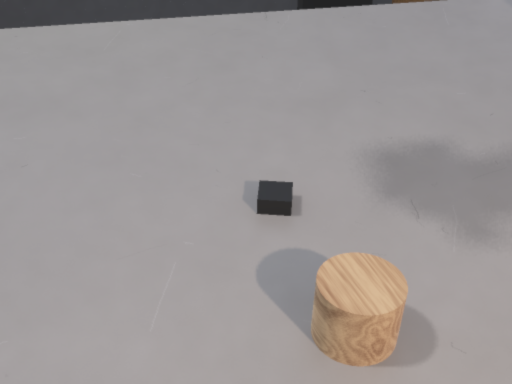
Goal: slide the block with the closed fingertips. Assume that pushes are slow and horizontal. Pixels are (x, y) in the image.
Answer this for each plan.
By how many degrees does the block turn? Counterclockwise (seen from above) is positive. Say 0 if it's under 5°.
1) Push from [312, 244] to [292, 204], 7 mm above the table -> 37
